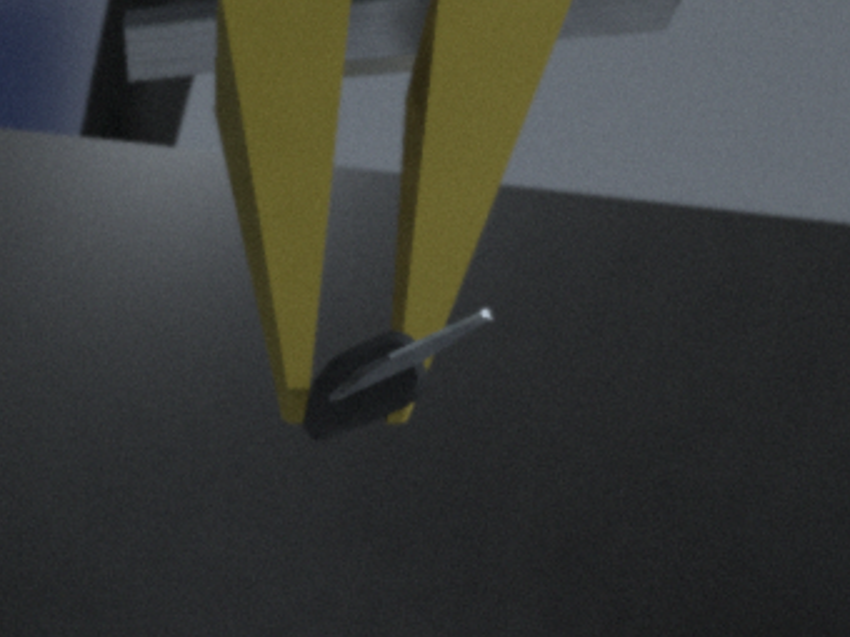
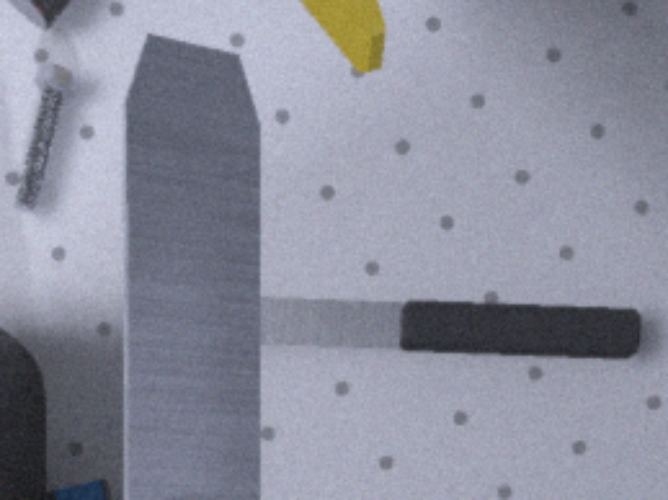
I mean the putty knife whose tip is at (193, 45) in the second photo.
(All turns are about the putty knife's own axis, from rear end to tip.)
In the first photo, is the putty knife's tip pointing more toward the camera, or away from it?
Toward
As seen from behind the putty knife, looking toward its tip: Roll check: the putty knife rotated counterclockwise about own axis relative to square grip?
No
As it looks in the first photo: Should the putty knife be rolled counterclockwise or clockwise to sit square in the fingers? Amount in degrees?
26.0° clockwise
